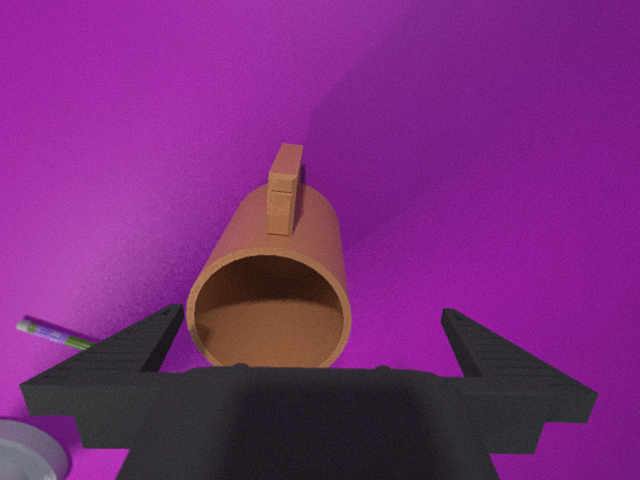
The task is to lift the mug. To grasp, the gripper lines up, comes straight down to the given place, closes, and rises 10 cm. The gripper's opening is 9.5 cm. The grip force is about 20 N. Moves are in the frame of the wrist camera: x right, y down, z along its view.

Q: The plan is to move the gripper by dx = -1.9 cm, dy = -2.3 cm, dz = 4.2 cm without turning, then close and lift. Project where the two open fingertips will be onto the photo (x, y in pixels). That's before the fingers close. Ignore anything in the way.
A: [174, 247] and [375, 251]

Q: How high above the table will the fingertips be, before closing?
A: 8.2 cm

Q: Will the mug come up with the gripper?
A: Yes
